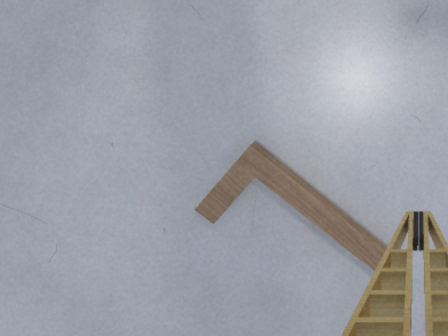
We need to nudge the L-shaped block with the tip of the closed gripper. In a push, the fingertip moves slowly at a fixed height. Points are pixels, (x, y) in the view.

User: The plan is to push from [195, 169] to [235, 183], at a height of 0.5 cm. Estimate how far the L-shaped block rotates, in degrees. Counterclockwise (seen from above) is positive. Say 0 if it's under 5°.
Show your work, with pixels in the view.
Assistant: In the view, it goes mostly right.
The center of mass is at [292, 203].
The push's line passes through the center of mass.
Pushing right, through the center of mass, slides it with almost no turn.
Answer: 0
